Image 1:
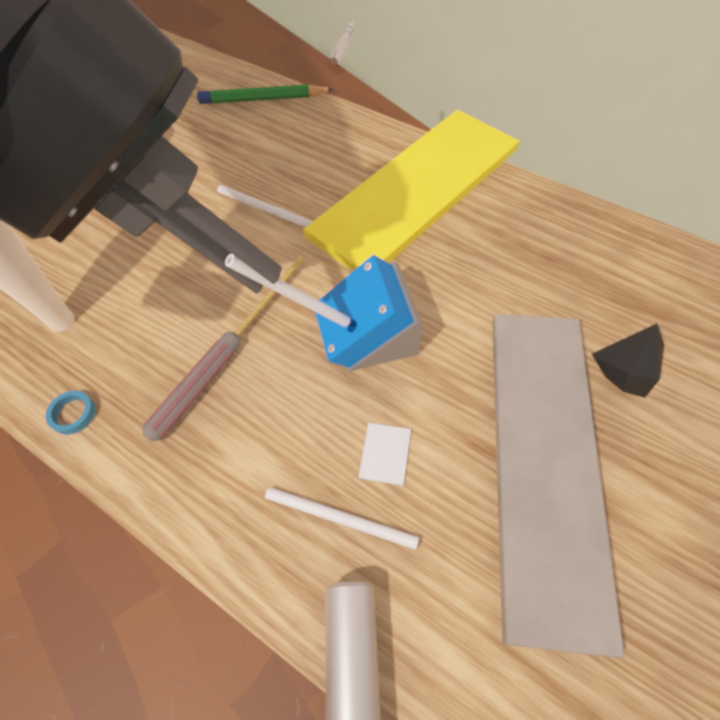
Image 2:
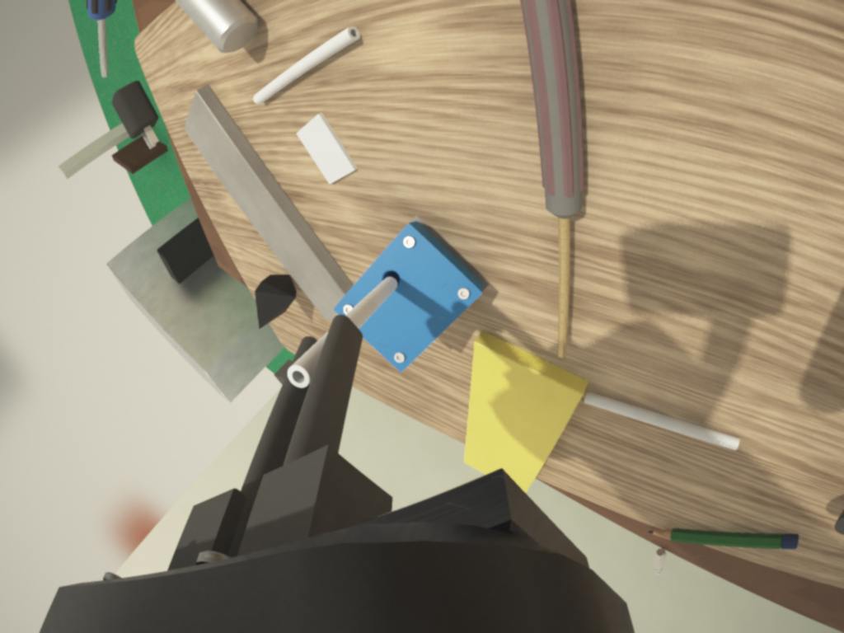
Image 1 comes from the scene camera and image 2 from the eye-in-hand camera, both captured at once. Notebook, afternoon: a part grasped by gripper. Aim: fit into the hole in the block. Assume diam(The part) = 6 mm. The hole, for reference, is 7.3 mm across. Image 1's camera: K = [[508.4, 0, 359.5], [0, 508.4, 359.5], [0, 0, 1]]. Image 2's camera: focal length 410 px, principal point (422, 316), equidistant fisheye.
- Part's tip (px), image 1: (346, 321)
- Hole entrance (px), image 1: (351, 325)
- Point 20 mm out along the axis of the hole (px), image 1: (326, 315)
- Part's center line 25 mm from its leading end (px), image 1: (316, 305)
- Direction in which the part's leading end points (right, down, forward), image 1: [0.61, 0.28, 0.74]
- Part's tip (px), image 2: (390, 283)
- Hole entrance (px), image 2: (391, 279)
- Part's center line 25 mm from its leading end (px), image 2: (371, 302)
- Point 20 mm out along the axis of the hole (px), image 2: (378, 289)
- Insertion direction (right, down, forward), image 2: [0.16, -0.27, 0.95]
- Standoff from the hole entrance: 4.4 mm
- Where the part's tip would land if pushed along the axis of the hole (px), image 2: (392, 281)
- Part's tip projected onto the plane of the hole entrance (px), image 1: (351, 323)
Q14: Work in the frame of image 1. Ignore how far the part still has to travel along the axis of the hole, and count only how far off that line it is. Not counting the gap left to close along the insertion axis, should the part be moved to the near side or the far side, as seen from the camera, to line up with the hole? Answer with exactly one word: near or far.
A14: near
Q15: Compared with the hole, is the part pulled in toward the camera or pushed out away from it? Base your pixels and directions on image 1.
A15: Pushed out
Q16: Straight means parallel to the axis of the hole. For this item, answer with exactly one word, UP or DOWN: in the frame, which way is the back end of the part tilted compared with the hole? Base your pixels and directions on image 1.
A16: UP
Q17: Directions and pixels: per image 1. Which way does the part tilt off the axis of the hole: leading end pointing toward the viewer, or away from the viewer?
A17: Away
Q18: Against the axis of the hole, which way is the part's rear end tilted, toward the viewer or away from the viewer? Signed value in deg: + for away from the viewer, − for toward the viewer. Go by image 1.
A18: -2
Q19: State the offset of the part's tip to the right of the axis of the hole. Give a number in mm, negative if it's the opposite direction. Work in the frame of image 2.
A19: 0.6
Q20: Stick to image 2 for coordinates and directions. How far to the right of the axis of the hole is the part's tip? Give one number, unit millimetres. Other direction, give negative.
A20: 0.6
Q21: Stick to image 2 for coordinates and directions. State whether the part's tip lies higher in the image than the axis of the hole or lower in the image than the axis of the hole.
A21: Lower
